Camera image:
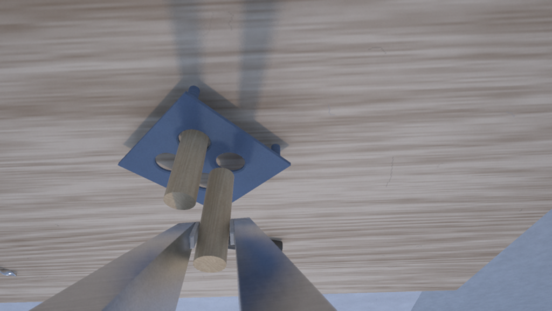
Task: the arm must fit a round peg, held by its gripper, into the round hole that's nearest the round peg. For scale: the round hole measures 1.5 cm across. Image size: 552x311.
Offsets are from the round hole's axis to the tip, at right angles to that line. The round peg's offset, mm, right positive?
-4 mm
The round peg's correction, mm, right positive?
4 mm
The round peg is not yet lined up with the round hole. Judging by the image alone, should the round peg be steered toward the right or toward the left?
Toward the right
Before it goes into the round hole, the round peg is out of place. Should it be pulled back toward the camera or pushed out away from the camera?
Pulled back
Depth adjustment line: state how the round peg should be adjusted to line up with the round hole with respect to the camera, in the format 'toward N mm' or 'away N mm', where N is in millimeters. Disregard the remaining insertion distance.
toward 2 mm
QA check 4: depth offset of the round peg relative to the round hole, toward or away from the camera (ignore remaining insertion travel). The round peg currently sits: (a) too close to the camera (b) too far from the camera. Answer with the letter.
b
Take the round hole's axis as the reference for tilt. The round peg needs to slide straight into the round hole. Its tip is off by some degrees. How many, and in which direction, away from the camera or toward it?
6.0 degrees, away from the camera.
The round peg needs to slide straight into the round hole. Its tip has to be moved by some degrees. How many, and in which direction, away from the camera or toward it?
6.0 degrees, toward the camera.
